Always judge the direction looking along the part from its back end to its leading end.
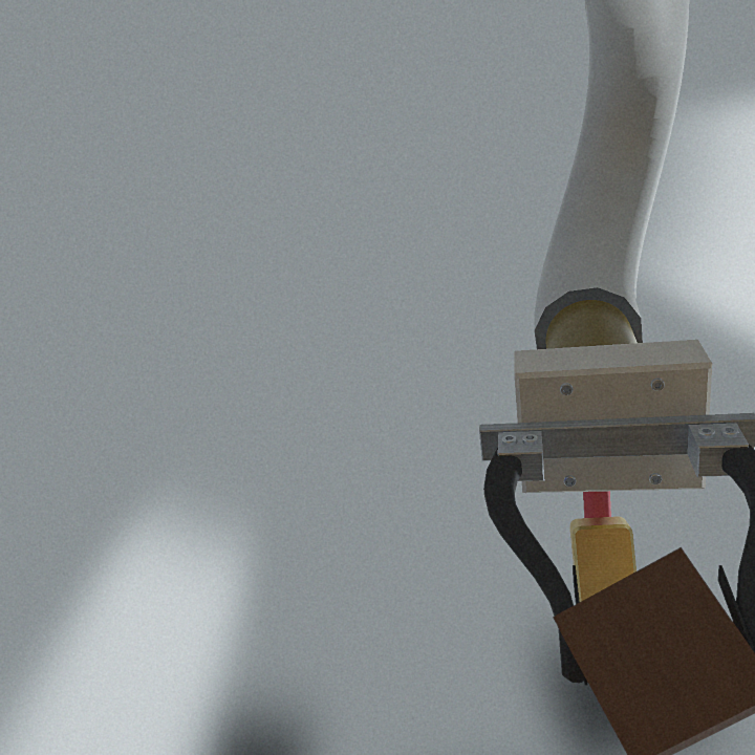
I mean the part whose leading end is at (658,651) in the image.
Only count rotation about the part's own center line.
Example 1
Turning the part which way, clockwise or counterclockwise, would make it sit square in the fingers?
counterclockwise

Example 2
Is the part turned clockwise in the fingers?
yes
